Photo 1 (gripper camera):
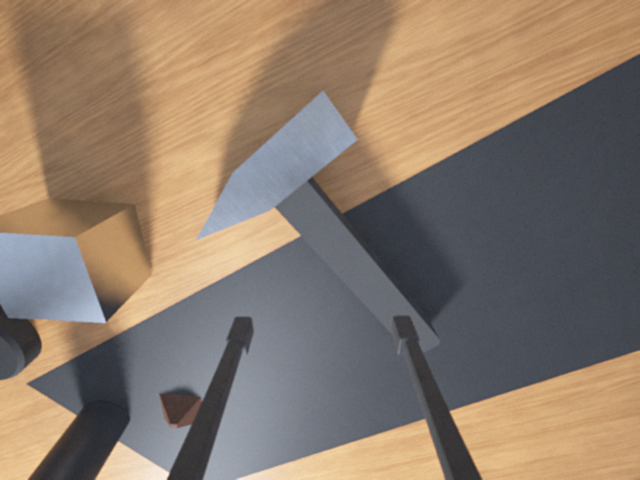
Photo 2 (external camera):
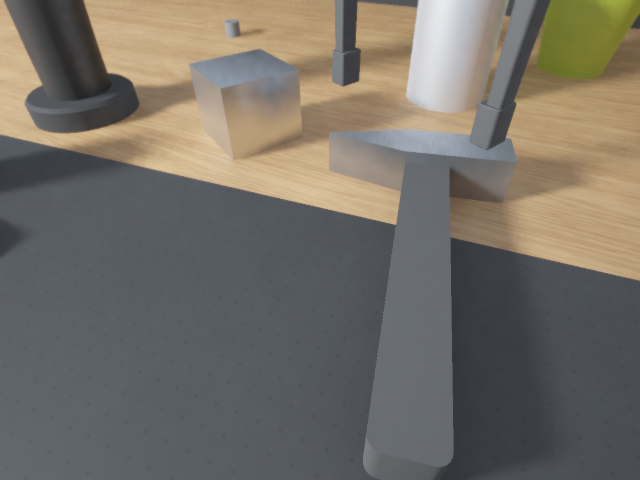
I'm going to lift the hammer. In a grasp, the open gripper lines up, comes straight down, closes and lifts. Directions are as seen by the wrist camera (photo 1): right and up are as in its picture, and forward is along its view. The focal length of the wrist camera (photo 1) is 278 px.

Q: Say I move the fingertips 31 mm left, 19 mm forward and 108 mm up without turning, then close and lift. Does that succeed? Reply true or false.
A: false
